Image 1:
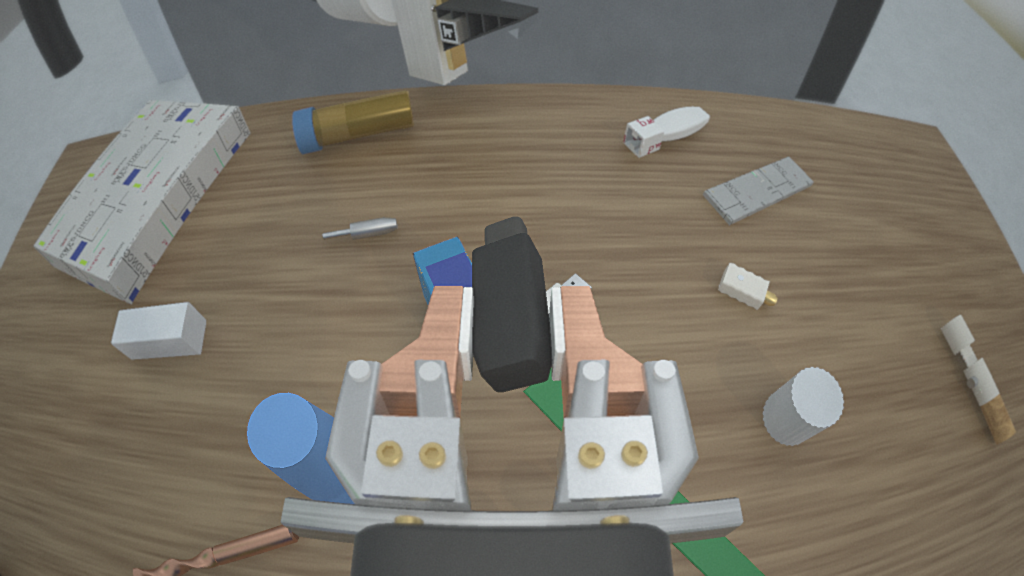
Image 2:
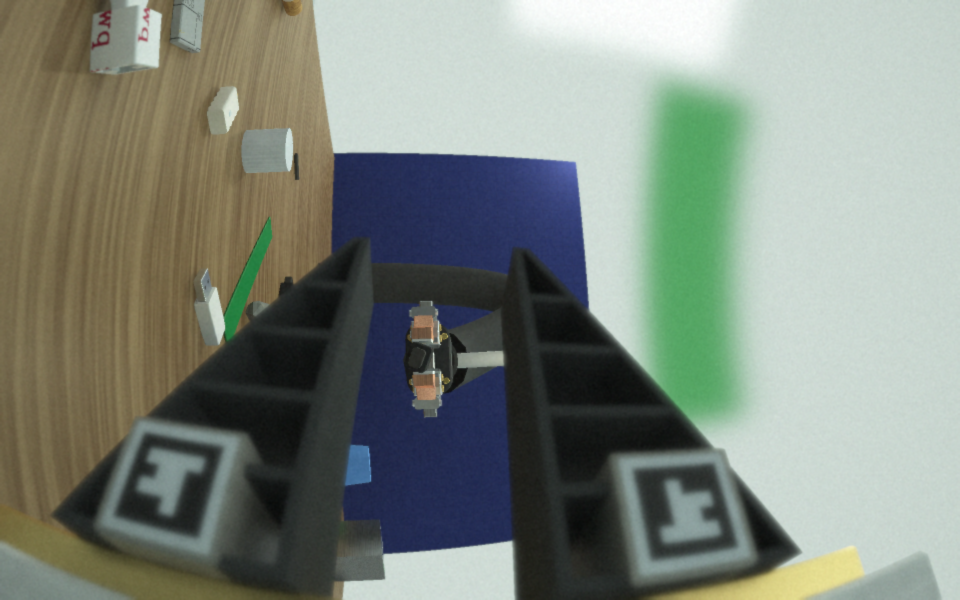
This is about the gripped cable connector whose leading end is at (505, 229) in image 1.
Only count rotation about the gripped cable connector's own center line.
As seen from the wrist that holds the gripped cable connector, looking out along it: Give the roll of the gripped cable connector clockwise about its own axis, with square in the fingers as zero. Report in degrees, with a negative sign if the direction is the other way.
-23
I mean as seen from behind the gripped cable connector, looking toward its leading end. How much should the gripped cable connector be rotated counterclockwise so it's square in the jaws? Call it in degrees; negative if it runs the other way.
-23
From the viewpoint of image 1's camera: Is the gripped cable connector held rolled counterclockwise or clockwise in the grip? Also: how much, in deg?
Counterclockwise, 23°
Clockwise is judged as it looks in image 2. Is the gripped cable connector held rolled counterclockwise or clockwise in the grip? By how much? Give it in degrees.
Clockwise, 23°
